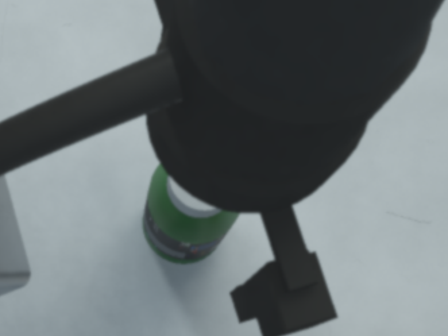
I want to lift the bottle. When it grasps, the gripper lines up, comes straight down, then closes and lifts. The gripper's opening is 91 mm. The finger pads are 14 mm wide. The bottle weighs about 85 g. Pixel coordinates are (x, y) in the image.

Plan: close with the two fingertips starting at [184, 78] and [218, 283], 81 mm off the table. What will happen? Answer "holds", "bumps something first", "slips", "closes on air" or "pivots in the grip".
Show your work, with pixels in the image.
Way in: clear.
The fingers overlap it by 21 mm from their tips.
Width at the pads: 32 mm
Once gripped, the pads press on it about 25° from head-on.
Weight: about 85 g
Center of mass: [191, 205], 2 mm horizontally from the middle of where it's gripped
The pads can hold that.
Answer: holds
